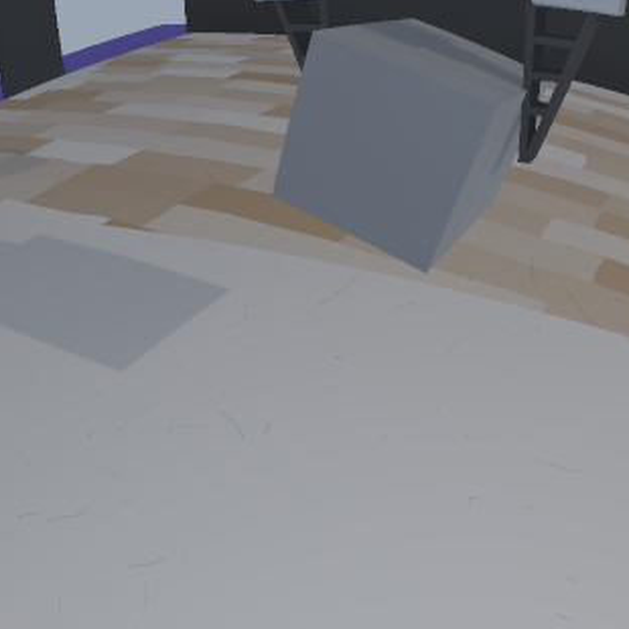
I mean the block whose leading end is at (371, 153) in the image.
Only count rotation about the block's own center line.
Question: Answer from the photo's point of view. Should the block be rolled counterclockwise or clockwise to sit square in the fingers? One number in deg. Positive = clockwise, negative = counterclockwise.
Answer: -19
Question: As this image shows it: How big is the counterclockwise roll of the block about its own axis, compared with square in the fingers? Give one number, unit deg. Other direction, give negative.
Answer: -19
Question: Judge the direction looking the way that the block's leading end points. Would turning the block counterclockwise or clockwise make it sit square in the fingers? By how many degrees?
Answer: clockwise, 19°
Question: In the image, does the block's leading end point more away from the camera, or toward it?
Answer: toward
